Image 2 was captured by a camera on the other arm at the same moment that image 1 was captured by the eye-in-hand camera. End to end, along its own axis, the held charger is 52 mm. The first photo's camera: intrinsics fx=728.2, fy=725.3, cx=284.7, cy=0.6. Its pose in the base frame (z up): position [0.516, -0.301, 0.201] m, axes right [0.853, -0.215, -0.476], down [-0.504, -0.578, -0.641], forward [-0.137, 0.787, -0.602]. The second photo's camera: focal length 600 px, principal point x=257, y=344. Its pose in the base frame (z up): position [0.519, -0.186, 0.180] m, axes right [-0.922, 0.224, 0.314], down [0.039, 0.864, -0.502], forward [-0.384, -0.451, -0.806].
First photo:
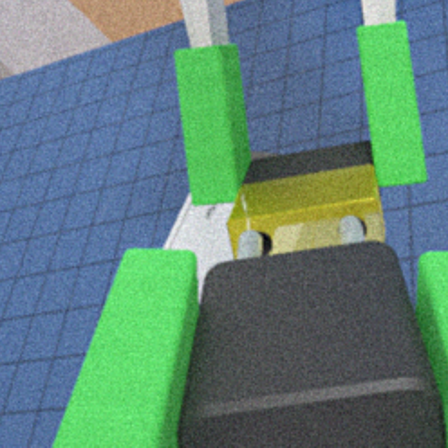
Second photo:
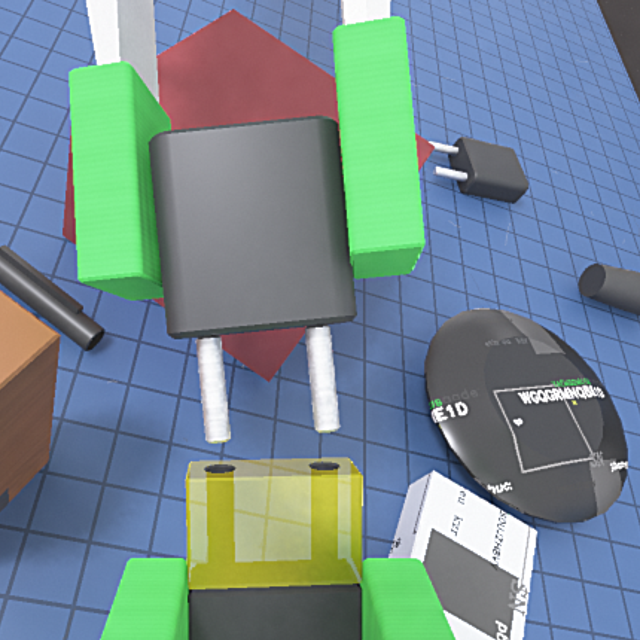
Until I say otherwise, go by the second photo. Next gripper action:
Tilt the held charger's tail end 5 degrees to the right and 4 degrees nearer to the camera, pivoting on its tip. Roll it 3 degrees anticlockwise, as seen from its tail end. Shift the held charger 4.1 mm further from the camera. Then push it straight in.
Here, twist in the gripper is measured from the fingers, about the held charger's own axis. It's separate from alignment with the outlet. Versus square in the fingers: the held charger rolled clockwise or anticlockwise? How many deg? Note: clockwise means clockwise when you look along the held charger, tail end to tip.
Anticlockwise, 9 degrees
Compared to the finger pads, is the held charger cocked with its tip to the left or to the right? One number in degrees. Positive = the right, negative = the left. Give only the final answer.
1
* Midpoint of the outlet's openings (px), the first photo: x=305, y=237
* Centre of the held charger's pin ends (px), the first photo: x=300, y=232
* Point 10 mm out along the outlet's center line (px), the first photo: x=302, y=261
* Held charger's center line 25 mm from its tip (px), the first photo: x=304, y=311
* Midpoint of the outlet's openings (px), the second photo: x=272, y=467
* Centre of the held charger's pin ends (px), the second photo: x=273, y=436
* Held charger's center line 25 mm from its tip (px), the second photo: x=258, y=292
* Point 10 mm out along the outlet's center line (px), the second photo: x=272, y=412
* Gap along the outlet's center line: 6.7 mm
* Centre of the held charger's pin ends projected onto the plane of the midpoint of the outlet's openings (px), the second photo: x=273, y=473
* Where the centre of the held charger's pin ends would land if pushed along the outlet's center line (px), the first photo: x=302, y=218
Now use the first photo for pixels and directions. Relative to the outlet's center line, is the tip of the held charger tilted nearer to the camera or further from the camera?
Nearer
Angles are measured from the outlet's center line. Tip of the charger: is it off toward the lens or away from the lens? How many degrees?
Toward the lens, 3°
